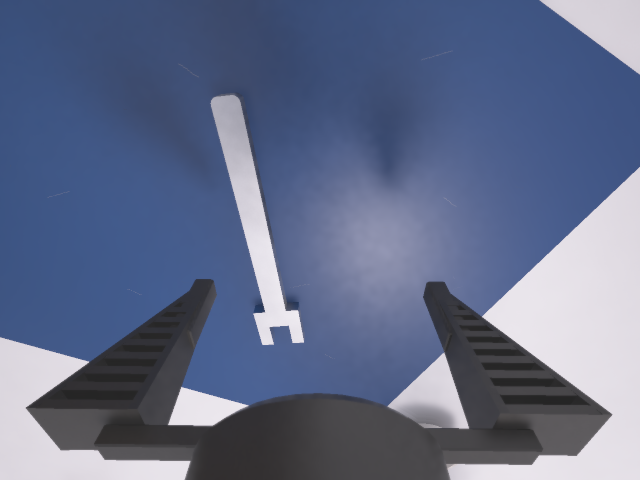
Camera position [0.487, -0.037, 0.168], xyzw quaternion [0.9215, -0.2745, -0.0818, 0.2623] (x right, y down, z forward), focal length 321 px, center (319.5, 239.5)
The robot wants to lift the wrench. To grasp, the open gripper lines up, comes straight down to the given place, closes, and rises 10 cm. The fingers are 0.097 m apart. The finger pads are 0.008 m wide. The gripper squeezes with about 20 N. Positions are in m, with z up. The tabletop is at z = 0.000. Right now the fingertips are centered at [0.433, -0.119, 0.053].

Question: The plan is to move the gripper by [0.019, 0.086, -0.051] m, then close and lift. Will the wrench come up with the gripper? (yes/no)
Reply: no

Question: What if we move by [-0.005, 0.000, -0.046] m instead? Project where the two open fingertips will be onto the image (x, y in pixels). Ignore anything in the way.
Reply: [231, 239] and [395, 241]

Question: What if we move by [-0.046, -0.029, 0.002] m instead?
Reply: [188, 359] and [366, 361]

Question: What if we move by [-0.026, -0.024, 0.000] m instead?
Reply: [210, 338] and [395, 340]

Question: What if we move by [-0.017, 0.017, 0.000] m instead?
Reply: [161, 278] and [373, 281]

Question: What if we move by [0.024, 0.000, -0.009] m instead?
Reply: [258, 253] and [466, 255]

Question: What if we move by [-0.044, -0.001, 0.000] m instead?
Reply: [152, 325] and [343, 327]
